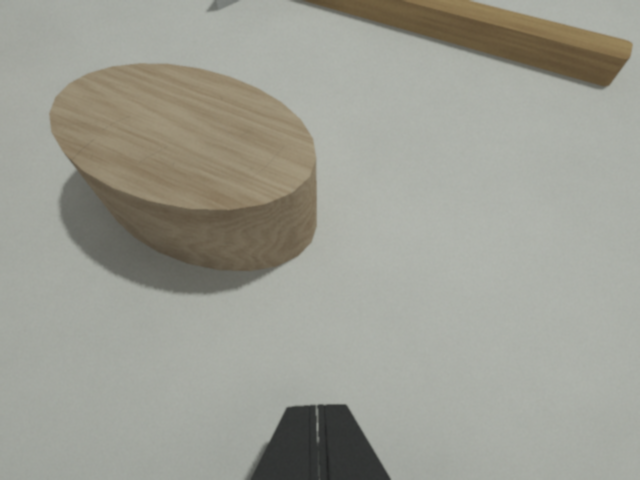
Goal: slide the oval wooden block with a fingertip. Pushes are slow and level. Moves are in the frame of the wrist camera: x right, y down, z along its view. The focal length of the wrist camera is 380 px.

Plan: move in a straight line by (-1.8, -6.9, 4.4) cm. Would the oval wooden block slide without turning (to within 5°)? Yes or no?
No
